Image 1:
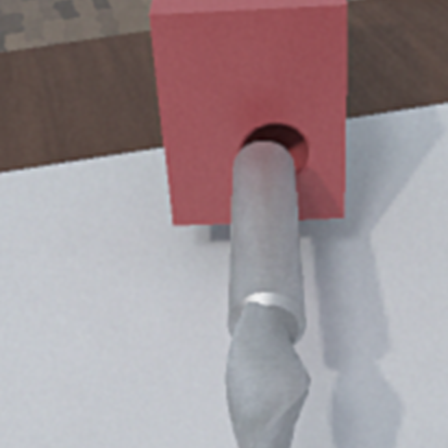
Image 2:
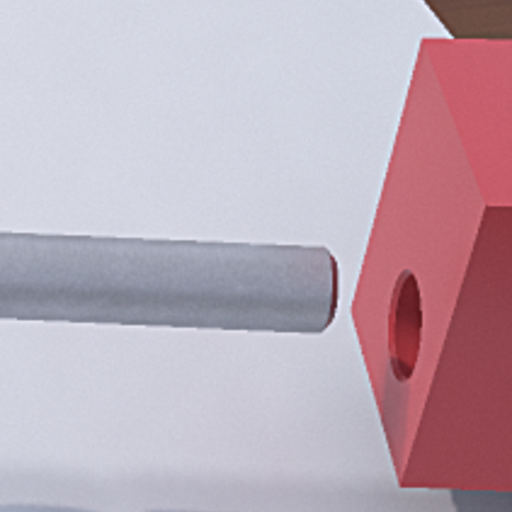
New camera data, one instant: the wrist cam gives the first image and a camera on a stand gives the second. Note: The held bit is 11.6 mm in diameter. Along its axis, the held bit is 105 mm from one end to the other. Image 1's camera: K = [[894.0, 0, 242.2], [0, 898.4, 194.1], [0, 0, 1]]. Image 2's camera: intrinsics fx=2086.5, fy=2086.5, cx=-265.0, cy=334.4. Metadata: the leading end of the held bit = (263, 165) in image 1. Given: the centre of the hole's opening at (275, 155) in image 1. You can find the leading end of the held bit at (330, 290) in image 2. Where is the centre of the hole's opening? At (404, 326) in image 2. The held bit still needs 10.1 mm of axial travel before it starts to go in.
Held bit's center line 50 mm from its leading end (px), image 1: (267, 342)
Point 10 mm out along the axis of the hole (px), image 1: (277, 181)
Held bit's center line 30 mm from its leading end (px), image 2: (102, 280)
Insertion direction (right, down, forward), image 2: [1.00, 0.03, -0.03]
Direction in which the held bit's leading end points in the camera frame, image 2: [1.00, 0.05, -0.04]
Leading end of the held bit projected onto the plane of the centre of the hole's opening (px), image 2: (406, 293)
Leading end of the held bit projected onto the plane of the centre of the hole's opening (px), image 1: (262, 140)

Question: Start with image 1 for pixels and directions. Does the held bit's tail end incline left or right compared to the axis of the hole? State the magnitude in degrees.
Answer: Left, 1 degree

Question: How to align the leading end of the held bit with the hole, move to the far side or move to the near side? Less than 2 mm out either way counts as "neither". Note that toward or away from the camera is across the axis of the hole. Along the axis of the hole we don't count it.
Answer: Far side

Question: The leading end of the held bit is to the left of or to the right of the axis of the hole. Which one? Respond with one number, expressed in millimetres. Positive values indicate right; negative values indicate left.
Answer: -2

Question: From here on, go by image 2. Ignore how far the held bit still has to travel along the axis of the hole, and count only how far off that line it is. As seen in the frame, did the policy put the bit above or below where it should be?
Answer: Above
